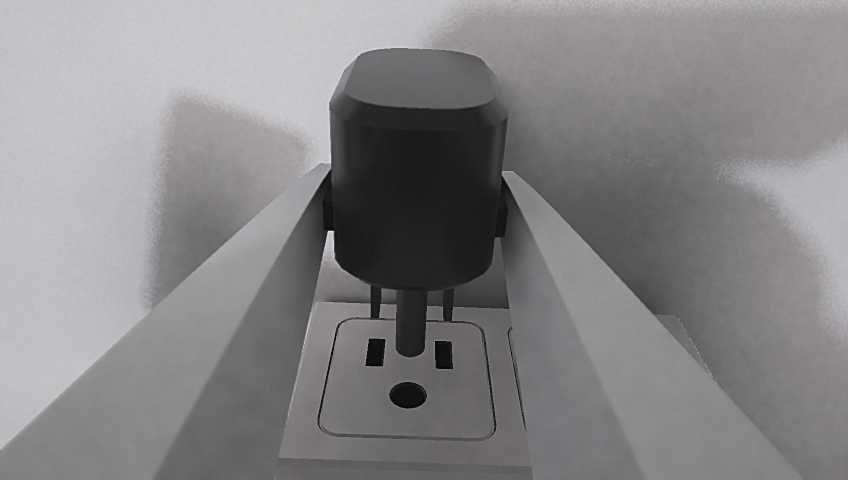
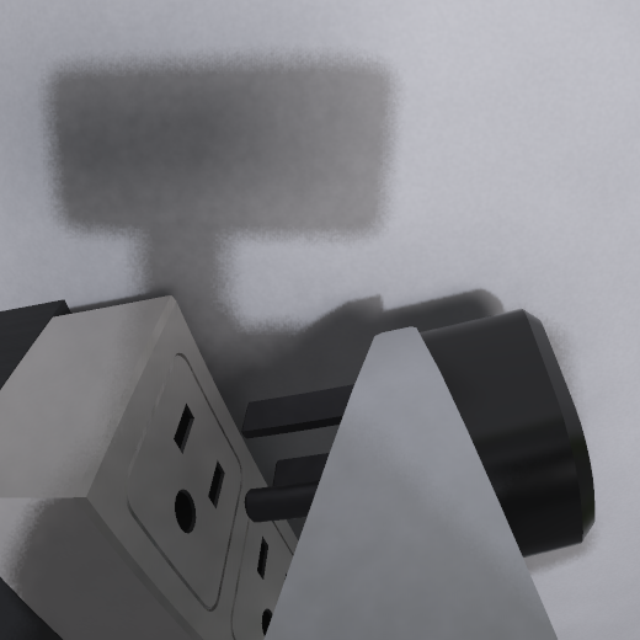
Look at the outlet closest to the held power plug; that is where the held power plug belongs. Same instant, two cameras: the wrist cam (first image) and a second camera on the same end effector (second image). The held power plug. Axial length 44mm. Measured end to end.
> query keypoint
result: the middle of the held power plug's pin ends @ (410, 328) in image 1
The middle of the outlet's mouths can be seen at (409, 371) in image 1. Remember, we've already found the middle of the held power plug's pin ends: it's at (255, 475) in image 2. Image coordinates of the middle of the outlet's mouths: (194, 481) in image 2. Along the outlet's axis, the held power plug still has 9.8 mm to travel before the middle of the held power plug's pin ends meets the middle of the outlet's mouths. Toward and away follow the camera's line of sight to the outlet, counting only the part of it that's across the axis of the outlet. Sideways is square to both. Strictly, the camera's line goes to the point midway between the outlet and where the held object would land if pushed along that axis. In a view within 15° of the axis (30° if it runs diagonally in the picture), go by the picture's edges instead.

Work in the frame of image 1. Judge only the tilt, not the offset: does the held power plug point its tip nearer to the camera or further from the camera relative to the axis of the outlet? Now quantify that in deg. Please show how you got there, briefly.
If it were straight, the held power plug would be seen about 53° from end-on
It's seen about 53° from end-on
Its tail end leans 53 - 53 = 0°
Final answer: 0°
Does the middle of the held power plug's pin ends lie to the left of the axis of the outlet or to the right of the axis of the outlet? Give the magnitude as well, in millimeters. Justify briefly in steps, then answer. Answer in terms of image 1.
Tip at (410, 328), outlet at (409, 371)
Gap along the axis ≈ 9.8 mm
Pushed straight in, it lands at (409, 371)
Its miss has a component of 0.1 px to the right
Scale that way ≈ 5.57 px/mm
Offset = 0.1 / 5.57 = 0.0 mm
Final answer: 0.0 mm
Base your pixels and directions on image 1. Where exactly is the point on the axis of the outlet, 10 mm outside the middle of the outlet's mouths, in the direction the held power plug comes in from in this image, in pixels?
(410, 327)
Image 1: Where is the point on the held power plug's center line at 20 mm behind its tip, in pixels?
(414, 225)
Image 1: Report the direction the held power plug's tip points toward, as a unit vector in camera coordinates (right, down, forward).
[-0.04, 0.87, 0.49]
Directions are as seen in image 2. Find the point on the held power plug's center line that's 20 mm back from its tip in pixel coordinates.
(393, 454)
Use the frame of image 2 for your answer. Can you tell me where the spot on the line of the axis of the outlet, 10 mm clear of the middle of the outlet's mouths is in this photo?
(257, 475)
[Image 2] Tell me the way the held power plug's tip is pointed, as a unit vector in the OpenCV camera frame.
[-0.97, 0.23, 0.09]
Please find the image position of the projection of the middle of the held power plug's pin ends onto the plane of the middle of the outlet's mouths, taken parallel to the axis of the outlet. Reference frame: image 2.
(194, 481)
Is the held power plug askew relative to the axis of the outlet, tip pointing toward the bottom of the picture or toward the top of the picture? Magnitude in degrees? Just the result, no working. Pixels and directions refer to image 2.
0°
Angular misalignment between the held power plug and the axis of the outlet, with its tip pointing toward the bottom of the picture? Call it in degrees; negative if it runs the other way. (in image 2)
0
